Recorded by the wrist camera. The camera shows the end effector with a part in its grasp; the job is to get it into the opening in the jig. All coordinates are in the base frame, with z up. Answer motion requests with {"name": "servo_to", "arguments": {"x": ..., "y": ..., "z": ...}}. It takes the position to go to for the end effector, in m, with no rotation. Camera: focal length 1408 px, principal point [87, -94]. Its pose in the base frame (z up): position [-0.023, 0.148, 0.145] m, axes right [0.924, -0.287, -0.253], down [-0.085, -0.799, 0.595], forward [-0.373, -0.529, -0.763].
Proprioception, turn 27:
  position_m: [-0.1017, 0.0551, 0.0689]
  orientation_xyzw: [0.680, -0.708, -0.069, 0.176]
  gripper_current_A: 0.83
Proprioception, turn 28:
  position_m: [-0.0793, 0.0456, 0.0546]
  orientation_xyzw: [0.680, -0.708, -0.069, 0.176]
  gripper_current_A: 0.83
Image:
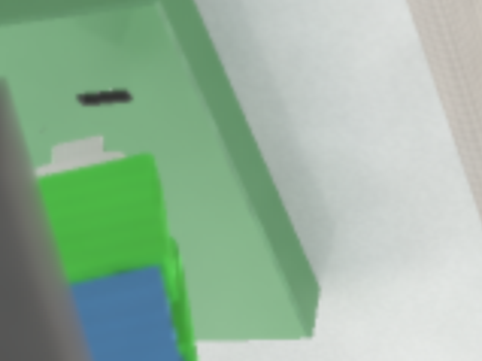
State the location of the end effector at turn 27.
[-0.1017, 0.0551, 0.0689]
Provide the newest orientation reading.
[0.680, -0.708, -0.069, 0.176]
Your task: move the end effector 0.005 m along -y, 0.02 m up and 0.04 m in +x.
{"name": "servo_to", "arguments": {"x": -0.0393, "y": 0.0406, "z": 0.0746}}
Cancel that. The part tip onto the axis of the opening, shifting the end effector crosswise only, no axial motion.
{"name": "servo_to", "arguments": {"x": -0.0778, "y": 0.0462, "z": 0.0546}}
